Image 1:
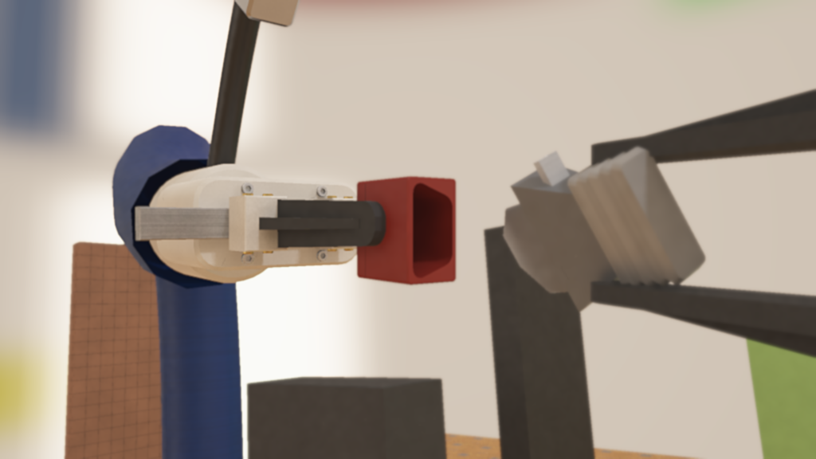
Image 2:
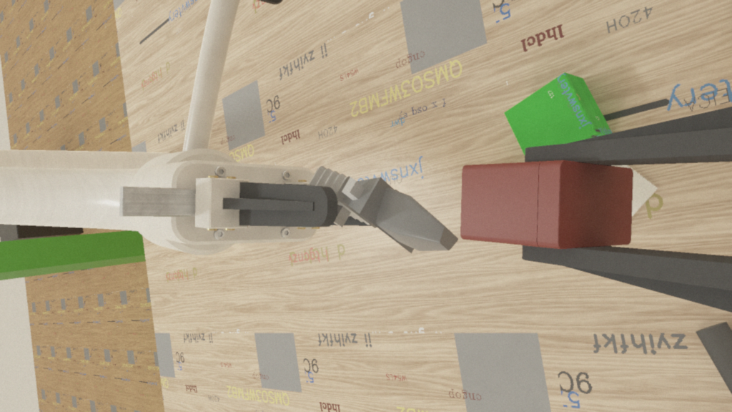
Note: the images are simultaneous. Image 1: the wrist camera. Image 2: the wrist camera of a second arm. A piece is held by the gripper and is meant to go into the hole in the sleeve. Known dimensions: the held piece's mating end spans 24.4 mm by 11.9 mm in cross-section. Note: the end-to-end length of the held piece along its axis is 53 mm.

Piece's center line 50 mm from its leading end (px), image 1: (651, 217)
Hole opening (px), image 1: (433, 230)
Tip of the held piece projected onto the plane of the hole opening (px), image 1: (462, 244)
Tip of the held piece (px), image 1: (518, 247)
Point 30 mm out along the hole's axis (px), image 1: (508, 231)
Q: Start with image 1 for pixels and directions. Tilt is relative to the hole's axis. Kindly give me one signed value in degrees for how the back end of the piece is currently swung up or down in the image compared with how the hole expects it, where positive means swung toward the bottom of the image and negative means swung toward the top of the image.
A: -8°
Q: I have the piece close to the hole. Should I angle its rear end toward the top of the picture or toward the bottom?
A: Bottom
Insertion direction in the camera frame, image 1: [-0.60, -0.01, 0.80]
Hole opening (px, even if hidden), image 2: (500, 203)
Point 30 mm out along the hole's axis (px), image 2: (422, 201)
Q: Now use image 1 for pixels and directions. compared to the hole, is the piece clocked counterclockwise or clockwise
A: counterclockwise
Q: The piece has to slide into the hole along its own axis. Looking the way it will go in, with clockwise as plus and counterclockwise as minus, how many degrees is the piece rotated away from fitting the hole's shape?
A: -27°
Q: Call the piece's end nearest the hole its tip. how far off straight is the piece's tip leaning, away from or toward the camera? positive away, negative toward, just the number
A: +16°
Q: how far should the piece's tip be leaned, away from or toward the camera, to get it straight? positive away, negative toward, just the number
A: -16°
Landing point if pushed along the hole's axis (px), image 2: (509, 245)
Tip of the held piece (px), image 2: (448, 239)
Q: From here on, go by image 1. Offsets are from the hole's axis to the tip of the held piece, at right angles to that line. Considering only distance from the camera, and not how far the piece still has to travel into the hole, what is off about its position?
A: It is too far from the camera
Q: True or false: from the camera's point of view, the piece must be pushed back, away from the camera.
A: False
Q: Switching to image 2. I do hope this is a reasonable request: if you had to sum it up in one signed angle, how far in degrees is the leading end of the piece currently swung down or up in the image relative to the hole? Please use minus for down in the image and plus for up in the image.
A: -15°
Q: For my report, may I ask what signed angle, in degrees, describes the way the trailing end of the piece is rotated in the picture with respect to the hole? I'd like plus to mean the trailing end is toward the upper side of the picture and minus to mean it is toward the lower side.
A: +15°
